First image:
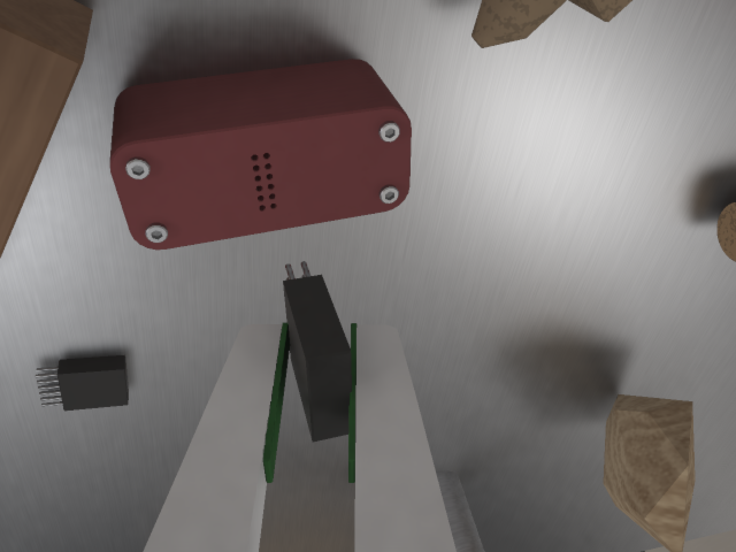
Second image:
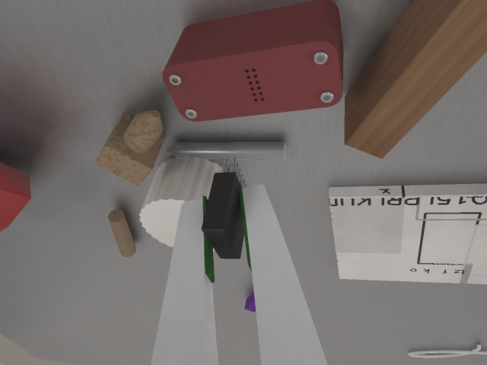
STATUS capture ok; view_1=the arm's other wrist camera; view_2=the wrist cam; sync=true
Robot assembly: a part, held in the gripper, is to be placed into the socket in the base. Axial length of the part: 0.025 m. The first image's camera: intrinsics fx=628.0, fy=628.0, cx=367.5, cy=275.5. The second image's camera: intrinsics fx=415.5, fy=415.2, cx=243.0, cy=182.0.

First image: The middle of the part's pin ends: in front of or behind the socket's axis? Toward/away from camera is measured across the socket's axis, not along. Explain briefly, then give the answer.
The first image: tip at [298, 296], socket at [264, 182]
The second image: tip at [236, 172], socket at [254, 85]
Let g be the gap along the axis, d the offset away from the first image's camera, and s the offset to the right in the first image
s ≈ 0.3 mm
In the first image it looks 19.6 mm out along the axis: 0.52 g + 0.86 d = 19.6
In the second image it looks 25.9 mm out along the axis: 0.61 g - 0.67 d + 0.43 s = 25.9
Solving: g = 40.4 mm, d = -1.7 mm
Answer: in front

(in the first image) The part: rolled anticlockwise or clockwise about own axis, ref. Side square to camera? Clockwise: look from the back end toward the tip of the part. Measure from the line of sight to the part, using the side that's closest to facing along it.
clockwise

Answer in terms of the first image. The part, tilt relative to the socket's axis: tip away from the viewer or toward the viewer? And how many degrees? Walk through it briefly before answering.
If it were straight, the part would be seen about 42° from end-on
It's seen about 37° from end-on
Its back end leans 42 - 37 = 5° toward the viewer, so its tip points away from the viewer
Answer: away, 5 degrees
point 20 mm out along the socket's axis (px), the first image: [279, 235]
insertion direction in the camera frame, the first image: [-0.27, -0.62, 0.74]
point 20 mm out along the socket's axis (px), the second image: [245, 122]
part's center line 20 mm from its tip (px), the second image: [224, 230]
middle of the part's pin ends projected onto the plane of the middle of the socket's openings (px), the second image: [255, 89]
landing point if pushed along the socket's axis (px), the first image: [264, 176]
